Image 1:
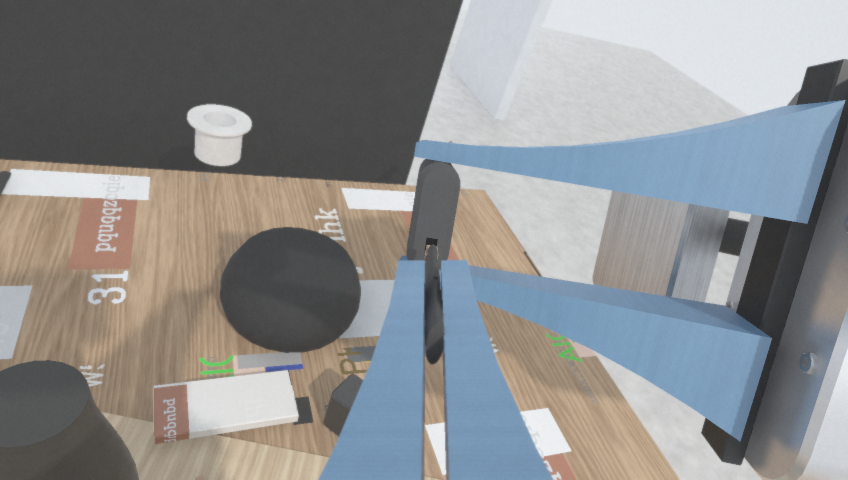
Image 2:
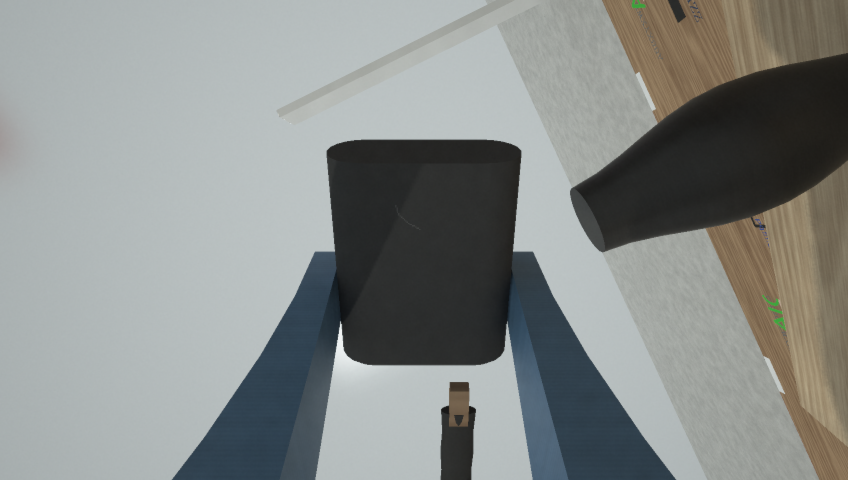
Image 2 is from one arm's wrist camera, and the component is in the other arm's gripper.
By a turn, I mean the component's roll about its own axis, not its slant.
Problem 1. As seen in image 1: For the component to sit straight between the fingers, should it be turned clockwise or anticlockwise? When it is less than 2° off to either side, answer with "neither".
Anticlockwise
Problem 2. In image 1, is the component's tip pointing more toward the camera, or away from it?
Away
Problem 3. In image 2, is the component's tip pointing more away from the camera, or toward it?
Toward
